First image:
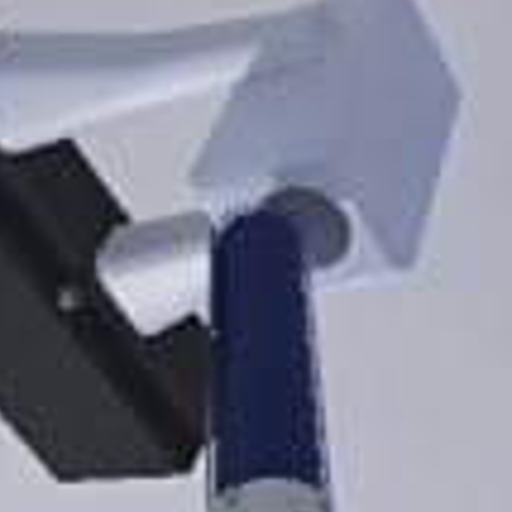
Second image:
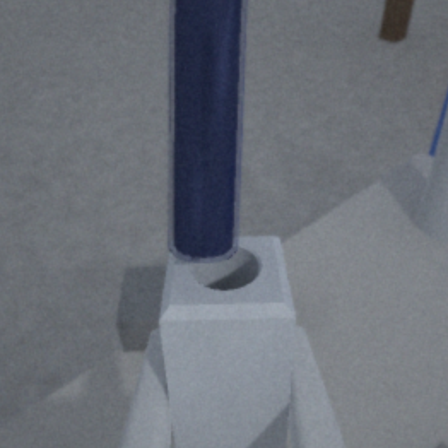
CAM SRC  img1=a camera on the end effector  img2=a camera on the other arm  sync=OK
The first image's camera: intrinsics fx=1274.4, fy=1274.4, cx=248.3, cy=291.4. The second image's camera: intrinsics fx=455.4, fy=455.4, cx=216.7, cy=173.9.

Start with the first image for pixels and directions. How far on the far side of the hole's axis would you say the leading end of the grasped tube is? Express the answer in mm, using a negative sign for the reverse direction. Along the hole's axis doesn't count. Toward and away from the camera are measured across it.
-0.7
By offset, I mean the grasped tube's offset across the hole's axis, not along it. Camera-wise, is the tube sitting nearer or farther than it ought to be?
nearer
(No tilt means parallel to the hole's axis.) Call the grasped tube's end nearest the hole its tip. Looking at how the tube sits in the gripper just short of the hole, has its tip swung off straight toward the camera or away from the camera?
Its tip has swung 10.4° away from the camera.
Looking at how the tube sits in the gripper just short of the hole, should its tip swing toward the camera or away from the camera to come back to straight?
Its tip should swing 10.4° toward the camera.
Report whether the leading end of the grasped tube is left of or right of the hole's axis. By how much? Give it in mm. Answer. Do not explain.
5.6 mm left
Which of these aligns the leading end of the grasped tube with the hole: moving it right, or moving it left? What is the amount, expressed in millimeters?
5.6 mm right
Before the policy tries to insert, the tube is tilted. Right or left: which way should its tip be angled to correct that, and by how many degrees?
Right, 14.1 degrees
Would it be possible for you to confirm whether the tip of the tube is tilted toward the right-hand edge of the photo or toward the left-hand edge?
It is tilted toward the left-hand edge.
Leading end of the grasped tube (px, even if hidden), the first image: [258, 240]
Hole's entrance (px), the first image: [302, 230]
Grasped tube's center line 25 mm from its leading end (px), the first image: [262, 346]
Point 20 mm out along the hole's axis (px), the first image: [268, 317]
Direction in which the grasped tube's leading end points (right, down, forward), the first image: [-0.02, -0.60, 0.80]
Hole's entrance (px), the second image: [224, 264]
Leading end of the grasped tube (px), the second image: [203, 251]
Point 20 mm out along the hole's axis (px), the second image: [222, 187]
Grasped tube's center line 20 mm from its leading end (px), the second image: [205, 157]
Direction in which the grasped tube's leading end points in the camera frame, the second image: [-0.03, 0.98, 0.21]
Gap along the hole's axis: 6.5 mm
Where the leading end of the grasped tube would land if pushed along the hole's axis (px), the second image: [204, 274]
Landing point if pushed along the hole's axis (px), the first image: [269, 213]
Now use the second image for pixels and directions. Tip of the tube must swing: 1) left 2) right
2
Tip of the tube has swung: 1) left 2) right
1
